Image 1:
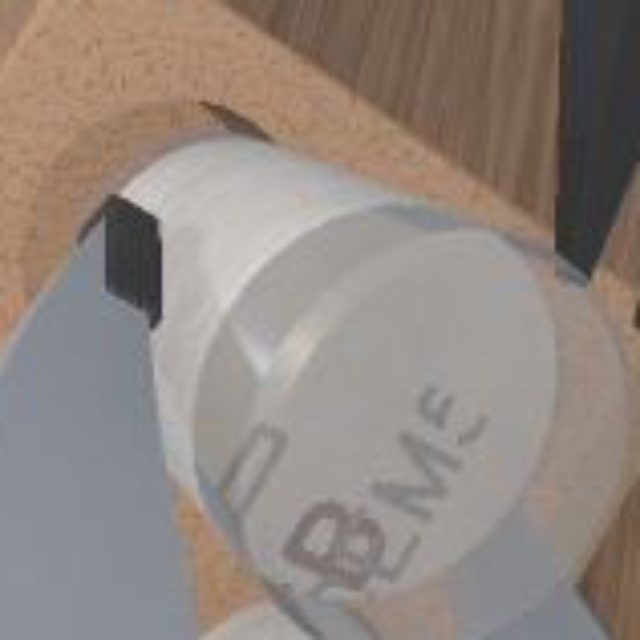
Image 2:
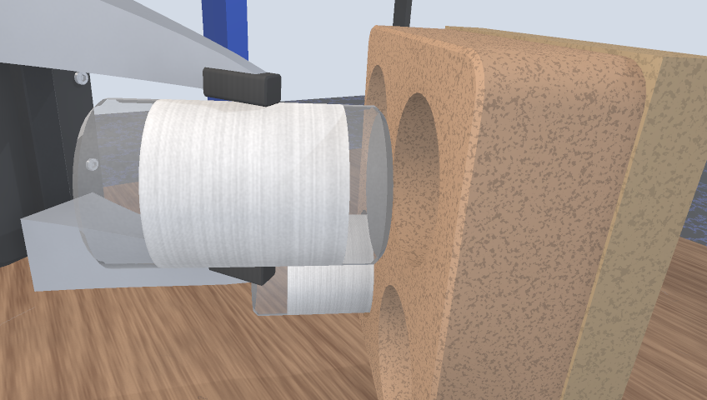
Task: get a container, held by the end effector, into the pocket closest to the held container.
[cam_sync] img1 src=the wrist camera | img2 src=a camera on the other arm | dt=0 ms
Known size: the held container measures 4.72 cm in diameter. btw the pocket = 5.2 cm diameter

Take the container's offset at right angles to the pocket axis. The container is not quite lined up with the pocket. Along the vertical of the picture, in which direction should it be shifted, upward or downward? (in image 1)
Upward
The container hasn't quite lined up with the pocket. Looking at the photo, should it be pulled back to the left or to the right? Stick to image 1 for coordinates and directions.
It should be pulled back to the left.
